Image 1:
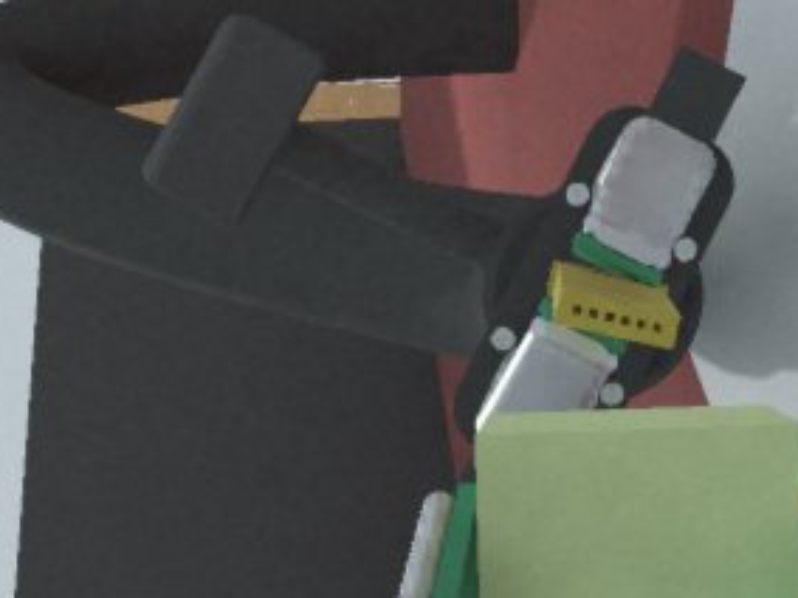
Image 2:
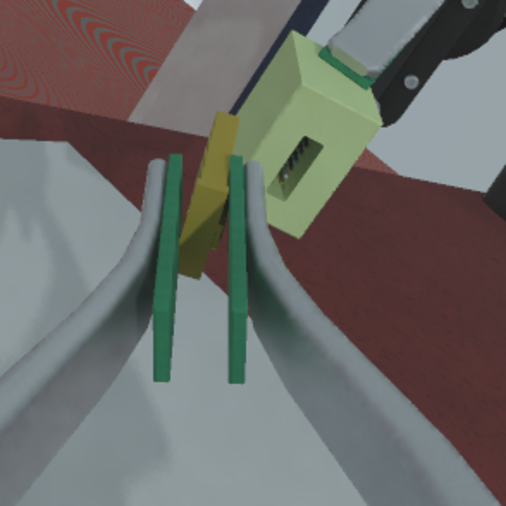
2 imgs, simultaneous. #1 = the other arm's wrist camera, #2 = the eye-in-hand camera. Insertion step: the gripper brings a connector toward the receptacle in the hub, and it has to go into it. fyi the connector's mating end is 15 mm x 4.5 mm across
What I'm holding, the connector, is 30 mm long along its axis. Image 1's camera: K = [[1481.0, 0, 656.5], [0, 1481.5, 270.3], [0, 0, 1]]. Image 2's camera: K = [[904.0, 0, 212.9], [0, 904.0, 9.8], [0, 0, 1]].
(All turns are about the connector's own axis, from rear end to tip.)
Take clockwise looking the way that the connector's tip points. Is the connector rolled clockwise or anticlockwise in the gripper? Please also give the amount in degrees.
clockwise, 15 degrees

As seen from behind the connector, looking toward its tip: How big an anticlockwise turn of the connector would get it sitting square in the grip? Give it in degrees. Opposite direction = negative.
+15

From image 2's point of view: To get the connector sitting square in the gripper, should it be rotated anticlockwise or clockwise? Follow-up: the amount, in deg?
anticlockwise, 15 degrees

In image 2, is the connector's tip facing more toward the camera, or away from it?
away
